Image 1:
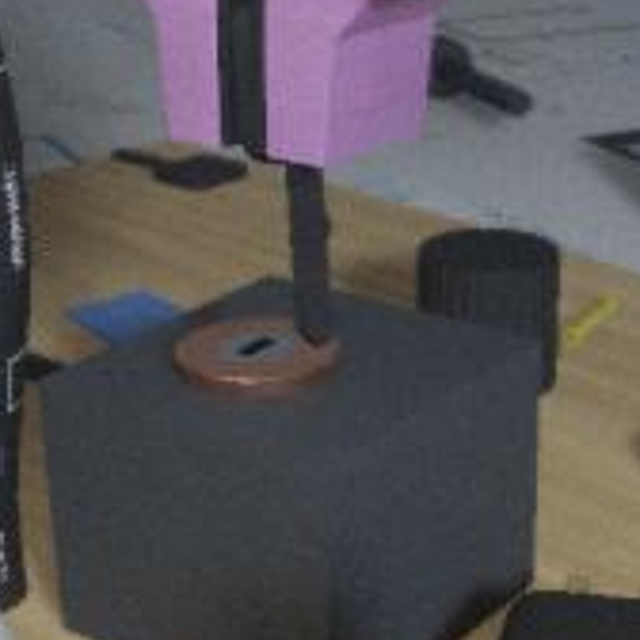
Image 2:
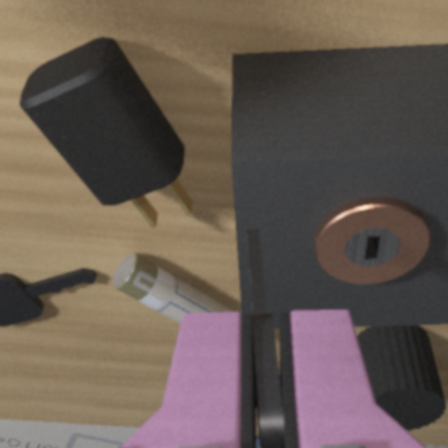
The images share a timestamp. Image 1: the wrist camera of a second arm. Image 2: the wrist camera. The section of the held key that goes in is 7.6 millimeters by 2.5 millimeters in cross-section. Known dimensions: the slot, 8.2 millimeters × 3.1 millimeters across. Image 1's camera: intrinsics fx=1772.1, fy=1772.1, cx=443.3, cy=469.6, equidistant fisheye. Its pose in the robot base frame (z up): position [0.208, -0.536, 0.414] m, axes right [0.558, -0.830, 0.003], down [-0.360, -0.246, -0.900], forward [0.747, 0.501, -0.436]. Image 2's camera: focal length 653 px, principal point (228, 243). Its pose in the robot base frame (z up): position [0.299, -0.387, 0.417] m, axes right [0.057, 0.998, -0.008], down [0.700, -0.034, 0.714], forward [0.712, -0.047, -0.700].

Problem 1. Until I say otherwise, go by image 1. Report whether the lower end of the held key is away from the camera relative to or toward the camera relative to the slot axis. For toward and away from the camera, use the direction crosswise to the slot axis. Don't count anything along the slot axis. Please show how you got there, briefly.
Image 1: tip at (320, 343), slot at (257, 346)
Image 2: tip at (252, 233), slot at (372, 247)
Let g be the gap along the axis, d the offset away from image 1's camera, and s the offset to the right in image 1
s ≈ 9.8 mm
In image 1 it looks 0.0 mm out along the axis: 0.93 g + 0.37 d - 0.01 s = 0.0
In image 2 it looks -23.7 mm across the axis (right is positive): 0.44 d - 0.9 s = -23.7
Solving: g = 13.6 mm, d = -33.8 mm
=> Toward
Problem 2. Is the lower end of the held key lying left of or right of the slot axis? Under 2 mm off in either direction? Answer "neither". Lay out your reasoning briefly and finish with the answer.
Tip at (320, 343), slot at (257, 346)
Gap along the axis ≈ 13.6 mm
Pushed straight in, it lands at (322, 429)
Its miss has a component of 62.3 px right
Scale that way ≈ 6.35 px/mm
Offset = 62.3 / 6.35 = 9.8 mm
=> Right
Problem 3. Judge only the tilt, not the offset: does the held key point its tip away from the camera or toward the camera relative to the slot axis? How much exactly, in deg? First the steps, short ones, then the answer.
Tip at (320, 343)
20 mm back along its center line: (311, 211)
If it were straight, that would be at (316, 212)
The difference has a component of 1.2 px away from the camera
At about 2.12 px/mm, that's 1.2 / 2.12 = 0.6 mm
Its tail end leans asin(0.6 / 20) = 2° that way, so its tip points toward the camera
=> Toward, 2°
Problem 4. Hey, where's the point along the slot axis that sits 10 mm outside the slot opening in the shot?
(254, 290)
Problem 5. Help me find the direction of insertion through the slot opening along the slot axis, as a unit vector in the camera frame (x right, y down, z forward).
[0.00, 0.90, 0.44]
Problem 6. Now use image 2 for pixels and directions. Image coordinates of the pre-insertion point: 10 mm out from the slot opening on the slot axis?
(378, 278)
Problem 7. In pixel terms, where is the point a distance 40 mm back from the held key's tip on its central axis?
(267, 399)
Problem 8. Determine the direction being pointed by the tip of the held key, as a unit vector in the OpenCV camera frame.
[-0.04, -0.71, 0.70]
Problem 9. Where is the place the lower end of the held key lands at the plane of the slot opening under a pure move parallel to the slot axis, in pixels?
(251, 190)
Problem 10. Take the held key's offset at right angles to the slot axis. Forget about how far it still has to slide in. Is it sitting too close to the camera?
Yes
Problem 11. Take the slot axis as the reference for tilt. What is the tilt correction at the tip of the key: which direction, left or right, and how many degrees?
Right, 3°
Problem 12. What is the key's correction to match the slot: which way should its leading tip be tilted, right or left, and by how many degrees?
Right, 3 degrees
